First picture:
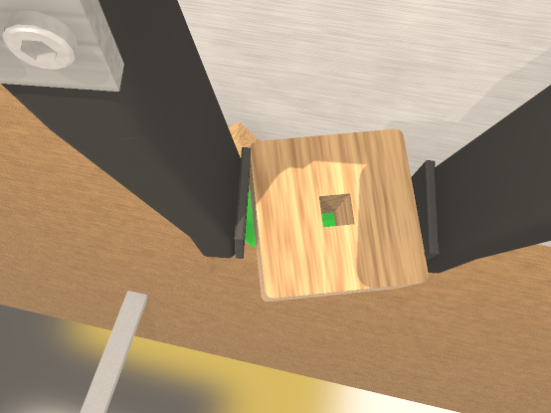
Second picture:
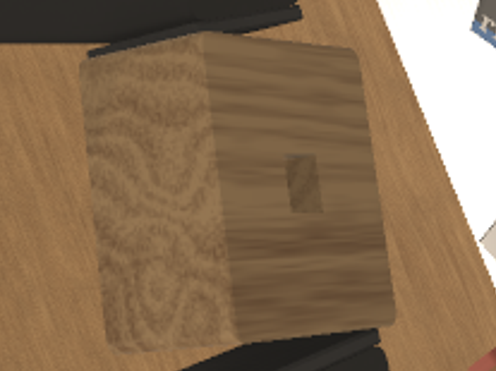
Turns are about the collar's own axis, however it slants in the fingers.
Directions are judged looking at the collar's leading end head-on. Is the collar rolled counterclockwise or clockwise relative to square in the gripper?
clockwise
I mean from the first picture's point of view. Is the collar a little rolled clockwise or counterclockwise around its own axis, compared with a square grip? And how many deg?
counterclockwise, 10°
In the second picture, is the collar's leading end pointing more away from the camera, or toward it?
toward
